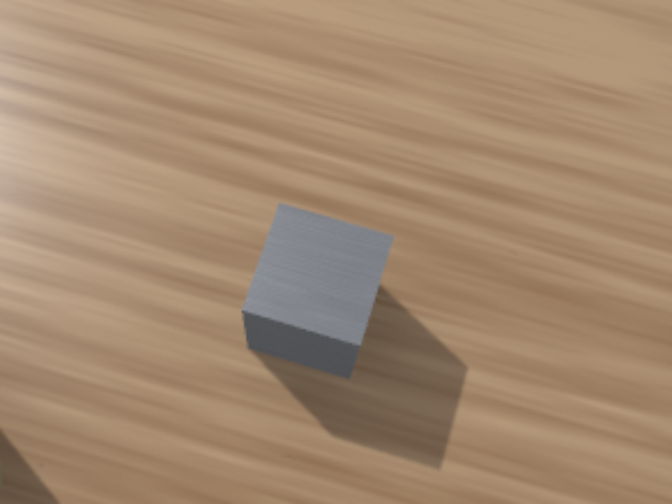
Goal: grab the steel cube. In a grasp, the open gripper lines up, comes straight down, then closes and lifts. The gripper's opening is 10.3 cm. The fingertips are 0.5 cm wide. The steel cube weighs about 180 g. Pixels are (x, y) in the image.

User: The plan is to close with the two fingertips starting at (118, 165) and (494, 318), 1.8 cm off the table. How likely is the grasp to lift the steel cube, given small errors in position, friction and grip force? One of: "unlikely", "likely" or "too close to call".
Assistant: too close to call
